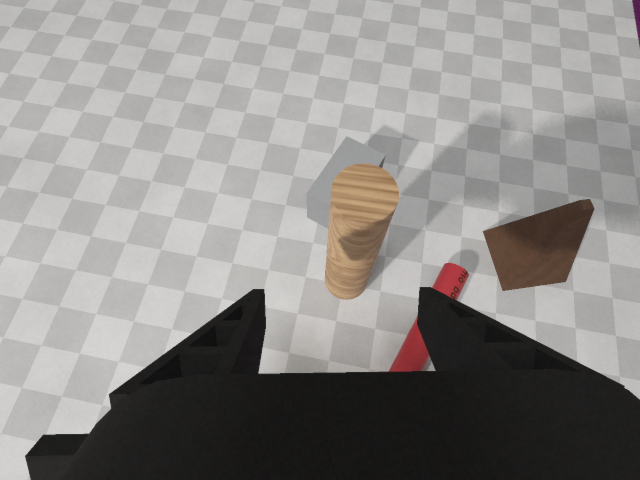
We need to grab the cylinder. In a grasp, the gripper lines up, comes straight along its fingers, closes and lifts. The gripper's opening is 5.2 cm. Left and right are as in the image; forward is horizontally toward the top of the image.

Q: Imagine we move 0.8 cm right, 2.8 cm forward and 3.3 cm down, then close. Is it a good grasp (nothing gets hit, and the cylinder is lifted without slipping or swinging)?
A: No
